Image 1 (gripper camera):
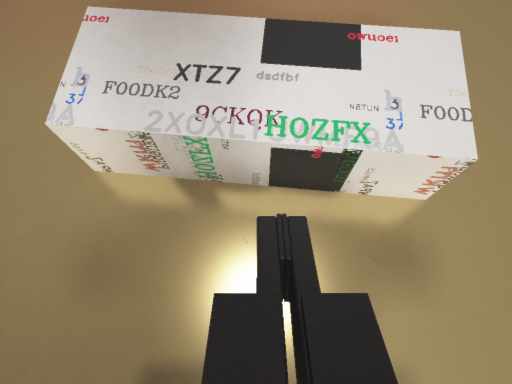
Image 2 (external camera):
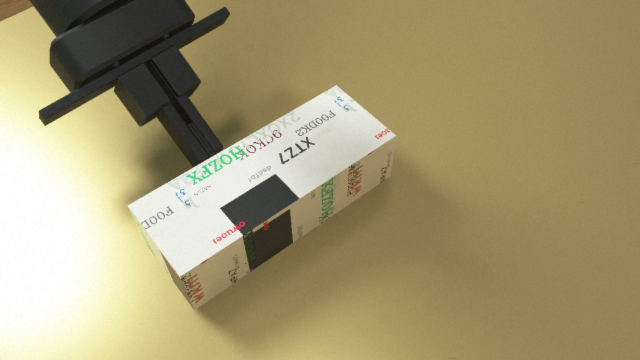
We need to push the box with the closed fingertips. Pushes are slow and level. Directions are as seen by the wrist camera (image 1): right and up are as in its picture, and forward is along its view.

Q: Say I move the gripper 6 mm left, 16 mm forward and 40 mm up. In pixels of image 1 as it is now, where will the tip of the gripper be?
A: (264, 135)

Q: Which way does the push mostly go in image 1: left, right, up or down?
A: up

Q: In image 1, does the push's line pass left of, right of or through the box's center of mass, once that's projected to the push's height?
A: Through it

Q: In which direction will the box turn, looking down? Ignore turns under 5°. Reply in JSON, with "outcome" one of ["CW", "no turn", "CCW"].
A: {"outcome": "no turn"}
